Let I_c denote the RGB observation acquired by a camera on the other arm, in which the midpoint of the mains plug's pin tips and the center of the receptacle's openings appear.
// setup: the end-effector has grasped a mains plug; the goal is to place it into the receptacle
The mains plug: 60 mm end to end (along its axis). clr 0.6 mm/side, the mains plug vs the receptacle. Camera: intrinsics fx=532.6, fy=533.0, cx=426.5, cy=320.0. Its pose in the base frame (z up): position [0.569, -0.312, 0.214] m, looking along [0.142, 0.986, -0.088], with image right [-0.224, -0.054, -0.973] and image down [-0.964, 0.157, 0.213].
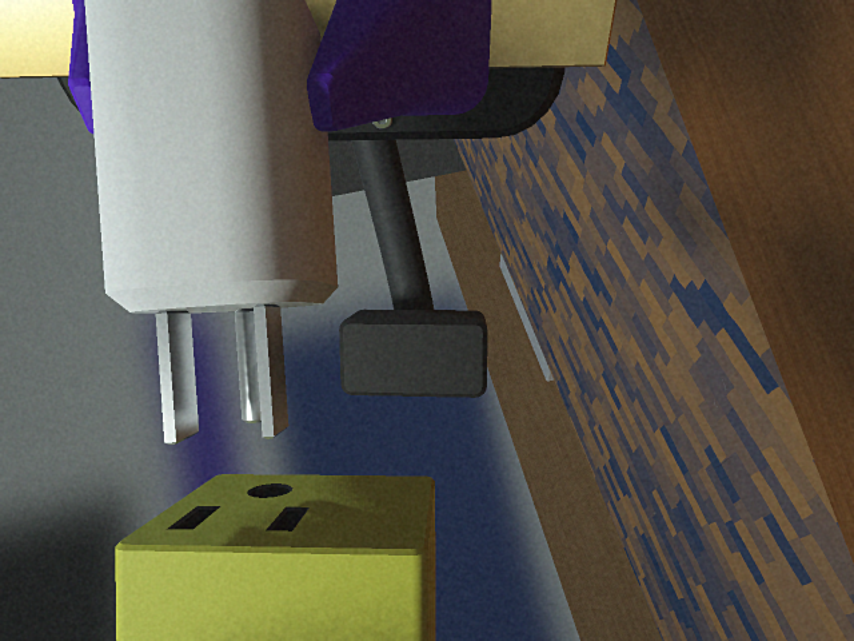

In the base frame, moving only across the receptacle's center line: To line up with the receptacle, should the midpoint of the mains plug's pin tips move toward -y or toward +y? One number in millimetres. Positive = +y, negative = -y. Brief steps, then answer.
Move to the right ≈ 1.6 mm, along [-0.16, 0.26, -0.95]
Move away from the viewer ≈ -0.6 mm, along [0.21, 0.95, 0.22]
y: 1.6 × 0.26 + -0.6 × 0.95 = -0.2 mm
Final answer: -0.2
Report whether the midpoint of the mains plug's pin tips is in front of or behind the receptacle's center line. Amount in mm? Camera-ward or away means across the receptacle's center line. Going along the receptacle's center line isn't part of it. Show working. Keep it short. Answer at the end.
Tip at (243, 428), receptacle at (256, 504)
Gap along the axis ≈ 10.8 mm
Pushed straight in, it lands at (244, 503)
Its miss has a component of 1.4 px away from the viewer
Scale that way ≈ 2.35 px/mm
Offset = 1.4 / 2.35 = 0.6 mm
Final answer: 0.6 mm behind
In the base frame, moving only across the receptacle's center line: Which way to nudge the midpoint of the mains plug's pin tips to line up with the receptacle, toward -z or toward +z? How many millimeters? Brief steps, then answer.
Move to the right ≈ 1.6 mm, along [-0.16, 0.26, -0.95]
Move away from the viewer ≈ -0.6 mm, along [0.21, 0.95, 0.22]
z: 1.6 × -0.95 + -0.6 × 0.22 = -1.7 mm
Final answer: 1.7 mm -z
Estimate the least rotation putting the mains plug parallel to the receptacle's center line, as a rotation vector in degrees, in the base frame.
[0, 3, -1]
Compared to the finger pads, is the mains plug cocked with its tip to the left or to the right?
Right
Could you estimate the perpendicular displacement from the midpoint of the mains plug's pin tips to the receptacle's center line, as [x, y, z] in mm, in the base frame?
[-0.4, -0.2, -1.6]
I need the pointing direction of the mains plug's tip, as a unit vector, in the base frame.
[-0.98, 0.16, 0.15]
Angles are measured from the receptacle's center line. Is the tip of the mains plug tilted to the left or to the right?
The tip is tilted to the right.
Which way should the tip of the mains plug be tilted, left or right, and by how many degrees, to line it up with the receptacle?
Left, 3 degrees
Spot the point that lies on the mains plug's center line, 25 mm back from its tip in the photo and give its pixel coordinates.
(231, 254)
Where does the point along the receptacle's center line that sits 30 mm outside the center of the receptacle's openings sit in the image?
(254, 294)
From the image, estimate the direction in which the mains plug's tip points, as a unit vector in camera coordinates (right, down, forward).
[0.07, 1.00, 0.01]
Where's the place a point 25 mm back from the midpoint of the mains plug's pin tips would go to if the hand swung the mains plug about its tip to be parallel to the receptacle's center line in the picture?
(242, 253)
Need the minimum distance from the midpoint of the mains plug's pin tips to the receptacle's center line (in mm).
1.7
